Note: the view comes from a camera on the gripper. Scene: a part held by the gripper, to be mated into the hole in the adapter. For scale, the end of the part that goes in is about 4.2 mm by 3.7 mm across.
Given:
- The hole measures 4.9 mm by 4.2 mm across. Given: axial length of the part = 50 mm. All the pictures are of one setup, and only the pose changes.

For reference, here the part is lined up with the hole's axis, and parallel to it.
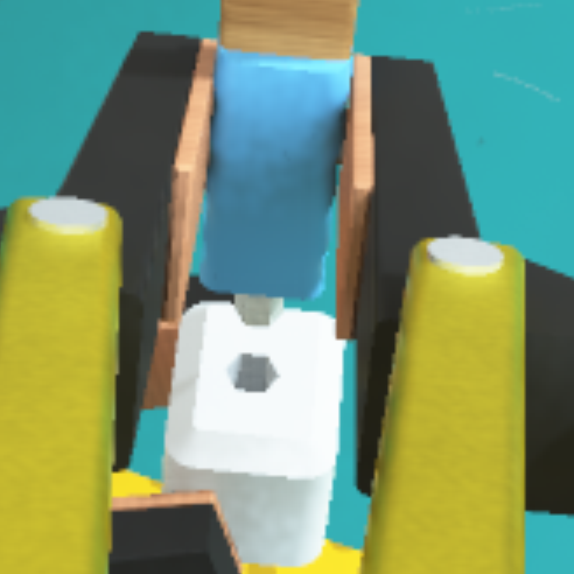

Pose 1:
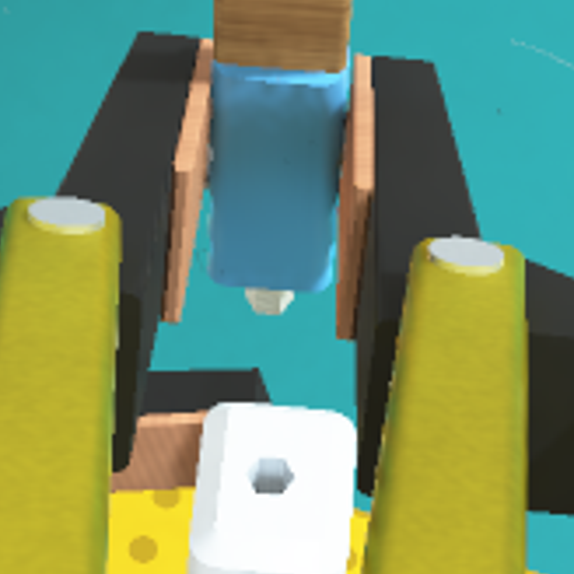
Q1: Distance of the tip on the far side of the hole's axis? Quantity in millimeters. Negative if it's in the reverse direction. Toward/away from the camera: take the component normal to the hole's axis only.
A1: 0.1
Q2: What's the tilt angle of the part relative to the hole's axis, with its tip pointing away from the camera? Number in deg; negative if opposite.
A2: 1.7
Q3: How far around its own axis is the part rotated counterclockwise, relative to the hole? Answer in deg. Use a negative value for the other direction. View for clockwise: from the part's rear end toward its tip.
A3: 0.3
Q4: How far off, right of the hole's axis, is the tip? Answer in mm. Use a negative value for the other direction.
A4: -1.8
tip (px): (269, 298)
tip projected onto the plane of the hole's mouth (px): (251, 472)
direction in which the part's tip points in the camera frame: [-0.06, 0.63, 0.78]

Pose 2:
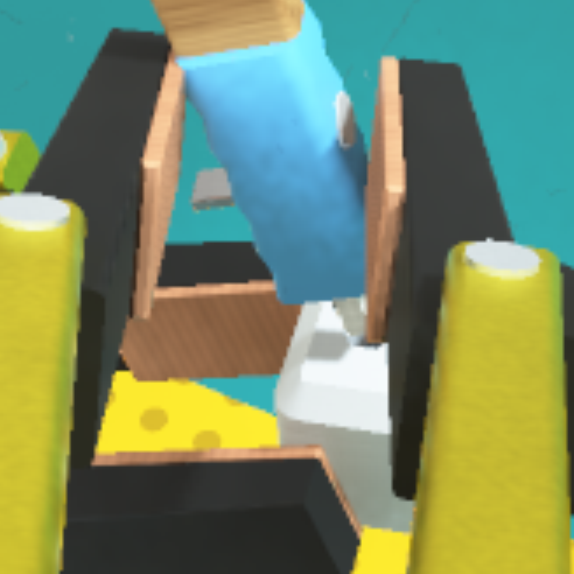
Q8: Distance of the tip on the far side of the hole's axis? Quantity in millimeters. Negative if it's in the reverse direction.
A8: -2.0
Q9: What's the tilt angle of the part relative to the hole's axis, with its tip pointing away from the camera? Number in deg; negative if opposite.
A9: -3.9
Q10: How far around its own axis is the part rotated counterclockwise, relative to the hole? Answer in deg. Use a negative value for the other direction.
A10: 6.3
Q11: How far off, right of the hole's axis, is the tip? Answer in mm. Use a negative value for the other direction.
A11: -0.5
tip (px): (363, 320)
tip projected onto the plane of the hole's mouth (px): (365, 346)
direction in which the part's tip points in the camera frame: [0.29, 0.72, 0.63]

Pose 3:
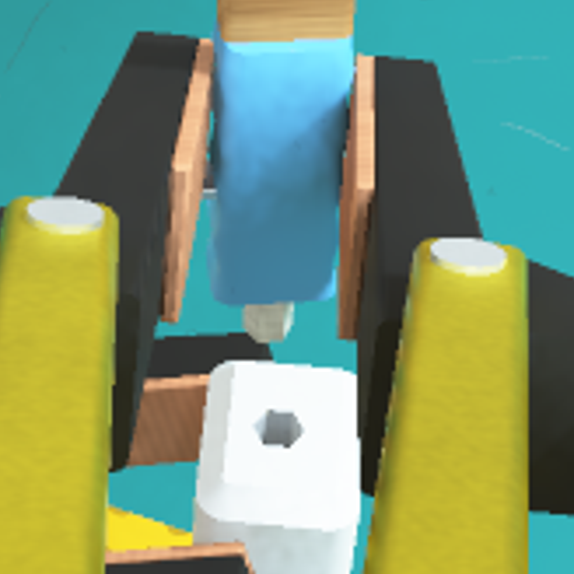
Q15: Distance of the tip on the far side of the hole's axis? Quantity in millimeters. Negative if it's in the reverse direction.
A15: -4.3
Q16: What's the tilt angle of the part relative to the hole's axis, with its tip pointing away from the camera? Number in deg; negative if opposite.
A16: -4.5
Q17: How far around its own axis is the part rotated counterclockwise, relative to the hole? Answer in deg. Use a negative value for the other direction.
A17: 11.0
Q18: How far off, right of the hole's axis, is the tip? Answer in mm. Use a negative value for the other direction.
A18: -1.9
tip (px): (267, 327)
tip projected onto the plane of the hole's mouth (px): (254, 463)
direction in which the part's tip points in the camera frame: [-0.07, 0.76, 0.65]

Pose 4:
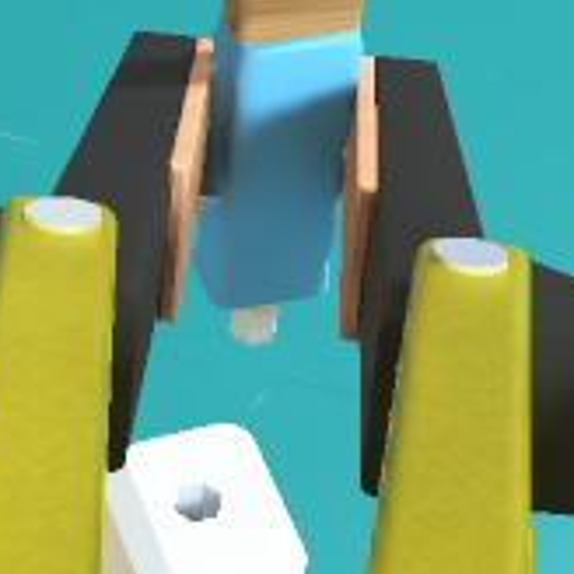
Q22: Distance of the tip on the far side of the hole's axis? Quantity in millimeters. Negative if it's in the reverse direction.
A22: 3.9
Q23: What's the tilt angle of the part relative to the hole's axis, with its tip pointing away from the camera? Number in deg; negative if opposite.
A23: -4.8
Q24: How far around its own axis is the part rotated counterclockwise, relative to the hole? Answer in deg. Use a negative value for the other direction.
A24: -1.1
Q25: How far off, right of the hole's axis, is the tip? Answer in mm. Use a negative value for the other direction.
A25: 3.3
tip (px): (252, 329)
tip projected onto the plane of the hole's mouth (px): (237, 471)
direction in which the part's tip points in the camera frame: [-0.12, 0.77, 0.63]

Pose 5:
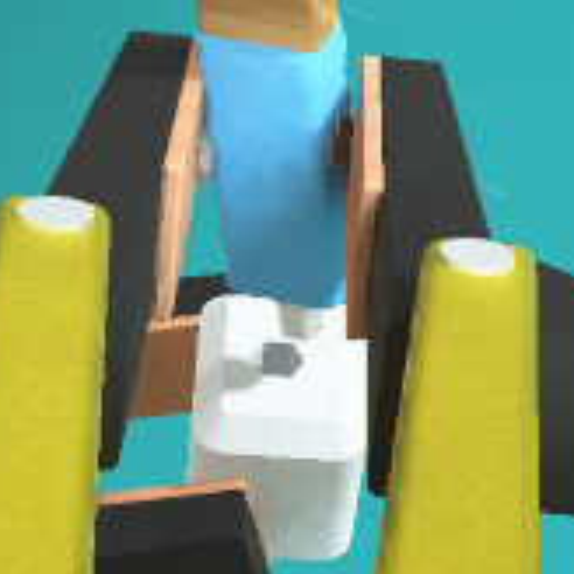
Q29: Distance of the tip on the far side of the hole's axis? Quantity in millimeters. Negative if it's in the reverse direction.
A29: -1.2
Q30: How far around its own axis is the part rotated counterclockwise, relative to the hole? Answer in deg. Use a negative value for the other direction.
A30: -20.2
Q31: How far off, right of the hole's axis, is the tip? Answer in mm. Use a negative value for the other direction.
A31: 1.7
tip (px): (301, 325)
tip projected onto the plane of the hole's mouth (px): (296, 371)
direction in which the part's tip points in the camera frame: [0.06, 0.74, 0.67]

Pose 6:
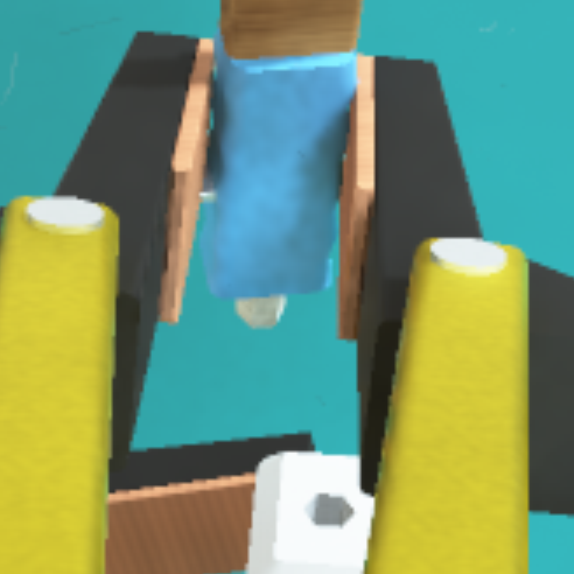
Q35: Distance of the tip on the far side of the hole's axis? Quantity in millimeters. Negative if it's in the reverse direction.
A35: 0.6
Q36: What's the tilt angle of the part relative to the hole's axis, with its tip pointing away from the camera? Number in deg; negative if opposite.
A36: 10.3
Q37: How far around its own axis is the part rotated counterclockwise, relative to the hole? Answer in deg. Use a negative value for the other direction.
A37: 14.1
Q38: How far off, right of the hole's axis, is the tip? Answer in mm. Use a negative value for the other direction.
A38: -7.5
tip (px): (259, 311)
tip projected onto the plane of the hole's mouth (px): (248, 500)
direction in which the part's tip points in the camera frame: [-0.10, 0.69, 0.72]

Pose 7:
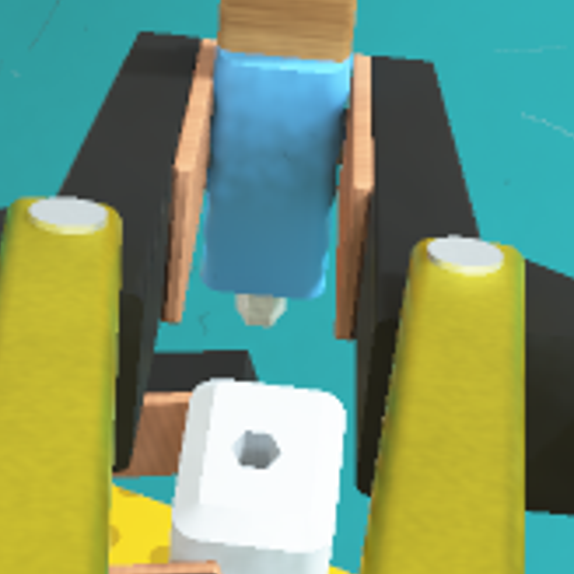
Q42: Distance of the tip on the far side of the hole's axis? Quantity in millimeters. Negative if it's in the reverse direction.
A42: -2.0
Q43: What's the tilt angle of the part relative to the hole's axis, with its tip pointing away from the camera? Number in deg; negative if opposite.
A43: 0.4
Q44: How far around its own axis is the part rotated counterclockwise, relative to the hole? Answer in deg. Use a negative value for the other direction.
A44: 1.7
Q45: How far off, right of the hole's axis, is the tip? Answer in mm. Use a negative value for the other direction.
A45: -1.0
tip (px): (260, 310)
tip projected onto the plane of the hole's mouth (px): (244, 466)
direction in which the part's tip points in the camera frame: [-0.10, 0.68, 0.72]
